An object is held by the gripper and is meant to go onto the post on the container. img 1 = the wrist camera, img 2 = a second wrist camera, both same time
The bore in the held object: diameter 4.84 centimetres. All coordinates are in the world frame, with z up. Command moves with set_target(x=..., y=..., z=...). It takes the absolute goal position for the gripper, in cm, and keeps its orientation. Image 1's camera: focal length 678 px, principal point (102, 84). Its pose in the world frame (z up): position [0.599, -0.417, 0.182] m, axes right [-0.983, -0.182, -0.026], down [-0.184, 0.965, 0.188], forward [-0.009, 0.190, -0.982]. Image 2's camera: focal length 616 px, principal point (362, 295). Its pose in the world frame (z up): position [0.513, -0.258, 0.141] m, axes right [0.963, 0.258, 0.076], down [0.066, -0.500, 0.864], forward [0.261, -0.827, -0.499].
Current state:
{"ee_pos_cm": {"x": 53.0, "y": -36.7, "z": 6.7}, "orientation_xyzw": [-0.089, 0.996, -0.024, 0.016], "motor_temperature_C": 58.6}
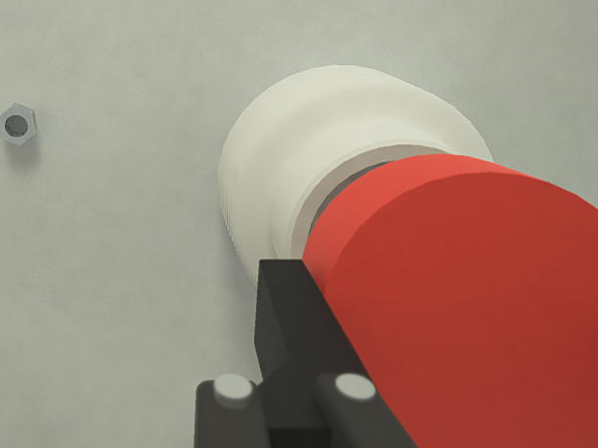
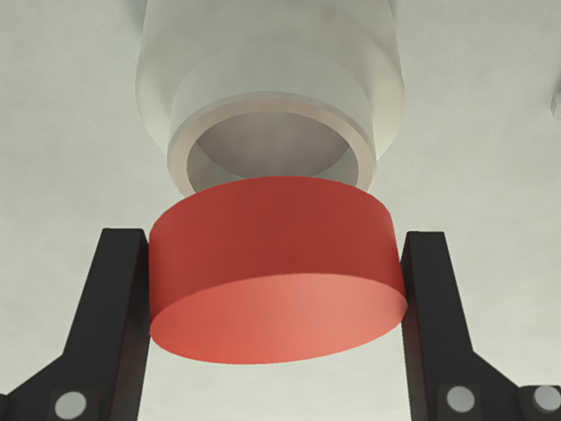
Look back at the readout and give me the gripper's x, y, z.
{"x": 53.0, "y": -36.7, "z": 6.7}
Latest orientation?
[-0.089, 0.996, -0.024, 0.016]
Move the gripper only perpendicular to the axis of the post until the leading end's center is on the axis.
set_target(x=53.0, y=-36.7, z=6.7)
